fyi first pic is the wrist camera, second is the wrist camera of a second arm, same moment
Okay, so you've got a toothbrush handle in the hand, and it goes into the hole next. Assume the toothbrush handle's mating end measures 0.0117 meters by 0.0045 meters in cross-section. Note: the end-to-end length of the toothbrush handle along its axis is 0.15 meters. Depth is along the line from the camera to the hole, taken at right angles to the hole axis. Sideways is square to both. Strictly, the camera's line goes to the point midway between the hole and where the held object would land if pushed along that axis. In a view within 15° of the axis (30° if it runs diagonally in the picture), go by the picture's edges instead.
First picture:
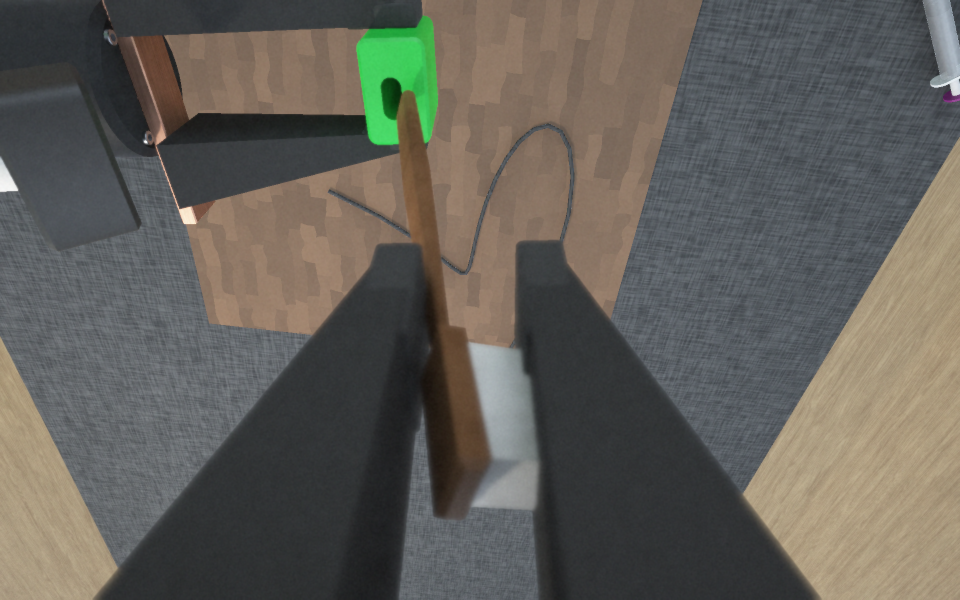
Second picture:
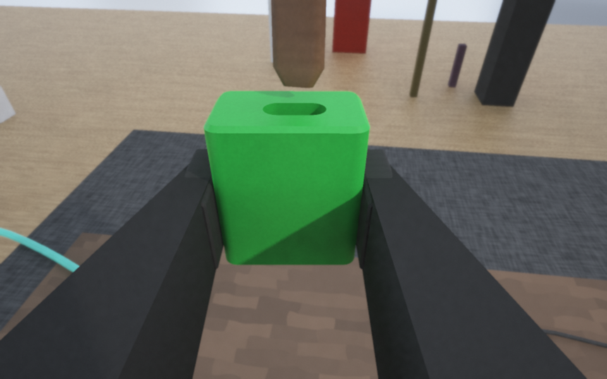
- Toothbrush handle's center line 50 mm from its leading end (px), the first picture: (413, 163)
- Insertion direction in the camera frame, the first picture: [0.00, -0.58, 0.81]
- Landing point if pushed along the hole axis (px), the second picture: (298, 100)
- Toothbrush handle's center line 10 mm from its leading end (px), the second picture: (298, 37)
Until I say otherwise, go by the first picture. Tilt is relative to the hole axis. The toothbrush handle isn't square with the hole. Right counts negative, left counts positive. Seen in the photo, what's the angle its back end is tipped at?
-7.9°
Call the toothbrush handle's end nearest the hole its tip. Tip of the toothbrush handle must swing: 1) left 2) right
2
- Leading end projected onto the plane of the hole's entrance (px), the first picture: (406, 101)
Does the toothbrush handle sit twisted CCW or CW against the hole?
It sits twisted 18.7° CW.
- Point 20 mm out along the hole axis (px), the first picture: (383, 119)
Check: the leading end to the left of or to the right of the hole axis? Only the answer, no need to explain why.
Right
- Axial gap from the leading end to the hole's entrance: 3.4 mm
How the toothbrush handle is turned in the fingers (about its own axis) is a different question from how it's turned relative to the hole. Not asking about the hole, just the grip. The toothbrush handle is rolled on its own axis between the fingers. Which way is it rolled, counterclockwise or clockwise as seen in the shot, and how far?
Clockwise, 18.7°
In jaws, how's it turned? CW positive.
+18.7°
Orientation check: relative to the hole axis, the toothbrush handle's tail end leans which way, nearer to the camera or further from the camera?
Nearer
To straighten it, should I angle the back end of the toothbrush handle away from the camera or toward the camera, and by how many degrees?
Away from the camera, 3.9 degrees
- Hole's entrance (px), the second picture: (294, 108)
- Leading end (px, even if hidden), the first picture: (405, 104)
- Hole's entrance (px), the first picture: (392, 99)
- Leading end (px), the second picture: (298, 86)
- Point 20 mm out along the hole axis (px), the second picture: (293, 7)
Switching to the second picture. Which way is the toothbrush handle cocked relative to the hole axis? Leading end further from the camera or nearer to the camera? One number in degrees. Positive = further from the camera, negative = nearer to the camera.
-8.8
